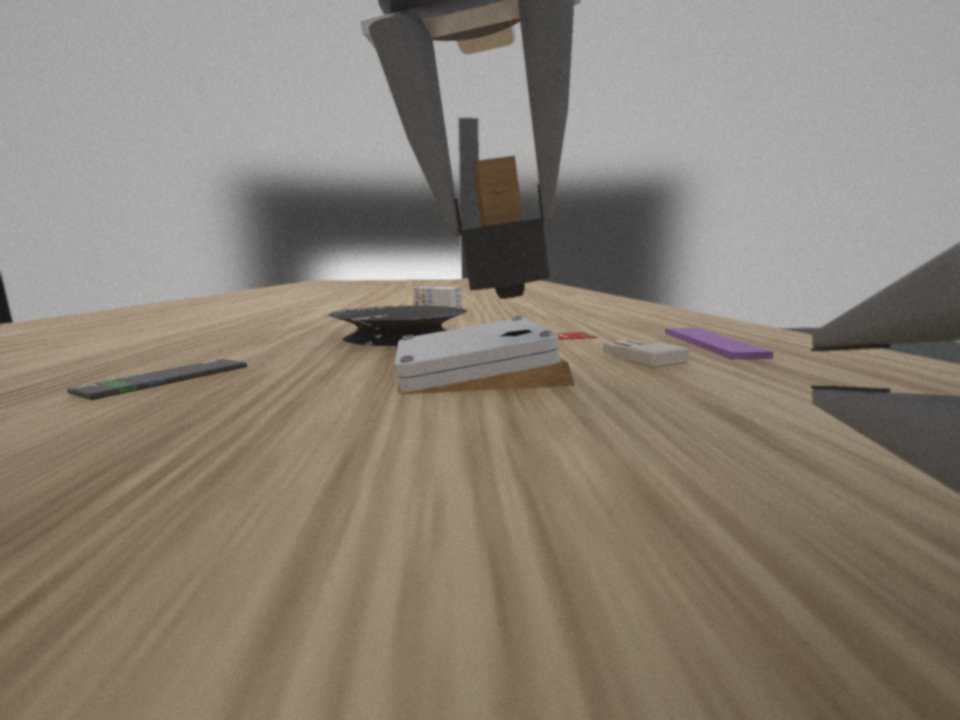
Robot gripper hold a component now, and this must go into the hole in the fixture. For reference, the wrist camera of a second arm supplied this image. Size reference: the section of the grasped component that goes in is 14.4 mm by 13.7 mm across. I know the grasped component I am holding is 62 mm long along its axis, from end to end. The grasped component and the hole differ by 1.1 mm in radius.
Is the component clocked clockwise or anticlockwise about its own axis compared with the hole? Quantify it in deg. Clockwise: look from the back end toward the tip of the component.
0°

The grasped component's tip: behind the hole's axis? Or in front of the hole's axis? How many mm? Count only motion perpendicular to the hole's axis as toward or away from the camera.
Can't tell exactly from this view: probably between 9.0 mm in front and 3.0 mm behind. I'd look again from closer, or from another side.

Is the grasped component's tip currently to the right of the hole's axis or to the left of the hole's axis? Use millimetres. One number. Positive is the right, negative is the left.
0.0
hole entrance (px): (516, 333)
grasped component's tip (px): (511, 297)
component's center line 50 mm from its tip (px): (496, 188)
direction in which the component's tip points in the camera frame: [0.15, 0.96, 0.24]
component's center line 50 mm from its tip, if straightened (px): (496, 188)
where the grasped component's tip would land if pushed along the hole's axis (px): (516, 333)
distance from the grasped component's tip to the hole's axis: 0.1 mm
